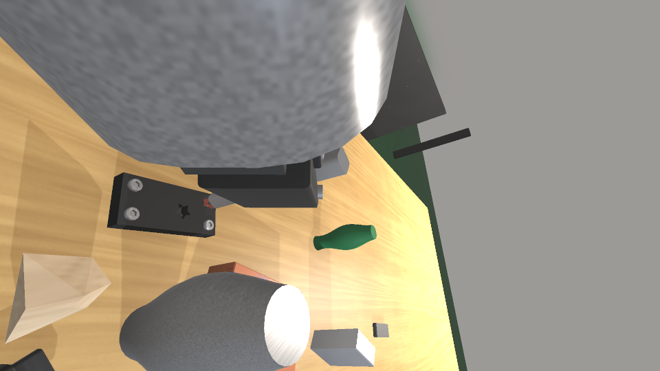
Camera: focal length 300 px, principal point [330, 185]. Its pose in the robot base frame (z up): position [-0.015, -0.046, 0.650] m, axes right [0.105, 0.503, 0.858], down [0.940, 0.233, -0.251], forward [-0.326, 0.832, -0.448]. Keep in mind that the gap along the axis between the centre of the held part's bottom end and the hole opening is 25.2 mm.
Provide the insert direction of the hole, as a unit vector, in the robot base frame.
[0.00, 0.00, -1.00]
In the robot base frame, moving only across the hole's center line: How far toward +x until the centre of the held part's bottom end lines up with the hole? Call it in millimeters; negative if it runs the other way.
-1.3
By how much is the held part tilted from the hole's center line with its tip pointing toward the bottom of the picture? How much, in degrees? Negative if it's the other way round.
-1
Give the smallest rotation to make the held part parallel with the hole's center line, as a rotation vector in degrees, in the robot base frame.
[3, 0, 0]
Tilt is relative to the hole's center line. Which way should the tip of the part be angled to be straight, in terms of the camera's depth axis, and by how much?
Away from the camera, 3°
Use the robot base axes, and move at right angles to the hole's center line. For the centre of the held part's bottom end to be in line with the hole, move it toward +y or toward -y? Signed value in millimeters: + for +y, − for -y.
+3.9
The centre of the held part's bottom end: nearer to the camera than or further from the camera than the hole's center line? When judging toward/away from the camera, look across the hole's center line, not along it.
Nearer
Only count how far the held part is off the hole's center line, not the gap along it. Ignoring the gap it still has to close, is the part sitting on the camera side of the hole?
Yes
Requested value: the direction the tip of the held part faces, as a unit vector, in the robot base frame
[0.01, -0.06, -1.00]
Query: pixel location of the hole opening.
[183, 211]
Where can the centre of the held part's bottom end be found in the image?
[207, 201]
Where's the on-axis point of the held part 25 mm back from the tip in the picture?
[245, 190]
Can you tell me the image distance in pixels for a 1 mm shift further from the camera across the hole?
1.6
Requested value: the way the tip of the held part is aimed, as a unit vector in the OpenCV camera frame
[-0.89, 0.24, 0.40]
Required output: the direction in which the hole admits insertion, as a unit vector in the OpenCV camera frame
[-0.86, 0.25, 0.45]
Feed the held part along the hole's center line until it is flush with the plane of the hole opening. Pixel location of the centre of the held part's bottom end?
[176, 212]
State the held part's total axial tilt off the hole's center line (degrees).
3 degrees
